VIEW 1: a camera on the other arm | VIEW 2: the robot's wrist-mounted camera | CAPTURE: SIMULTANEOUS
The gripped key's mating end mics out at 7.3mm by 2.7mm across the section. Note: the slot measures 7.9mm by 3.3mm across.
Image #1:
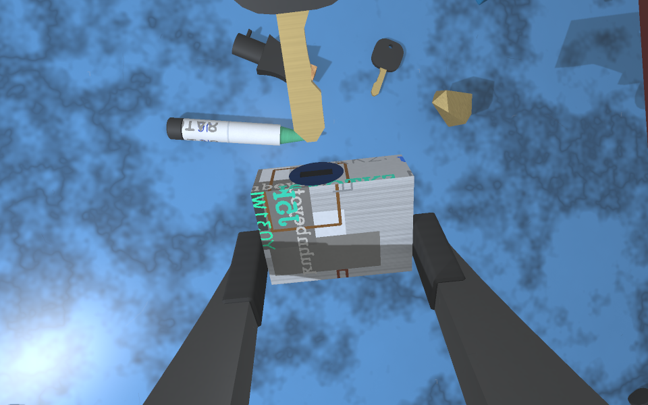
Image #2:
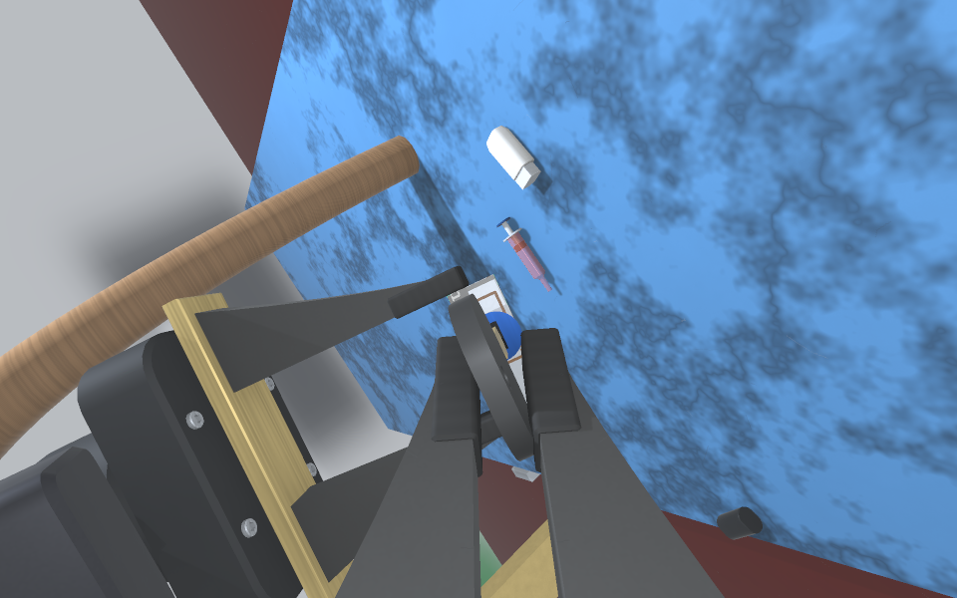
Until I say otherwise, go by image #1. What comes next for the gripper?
It's lined up and straight, so guide it straight in.
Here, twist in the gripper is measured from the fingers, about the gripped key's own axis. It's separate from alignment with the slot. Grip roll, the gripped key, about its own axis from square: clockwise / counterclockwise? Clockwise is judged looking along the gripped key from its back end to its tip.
counterclockwise
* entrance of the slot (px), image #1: (316, 173)
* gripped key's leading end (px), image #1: (311, 139)
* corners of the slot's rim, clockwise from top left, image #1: (300, 172), (332, 168), (332, 174), (299, 177)
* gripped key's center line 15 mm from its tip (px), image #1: (303, 71)
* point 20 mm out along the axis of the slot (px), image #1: (305, 88)
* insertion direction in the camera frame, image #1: [0.10, 0.86, 0.50]
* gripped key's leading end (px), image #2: (496, 341)
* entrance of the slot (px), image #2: (496, 337)
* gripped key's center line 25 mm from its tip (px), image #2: (496, 358)
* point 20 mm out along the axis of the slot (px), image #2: (496, 348)
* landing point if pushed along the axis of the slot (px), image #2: (496, 336)
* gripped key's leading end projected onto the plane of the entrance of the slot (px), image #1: (316, 173)
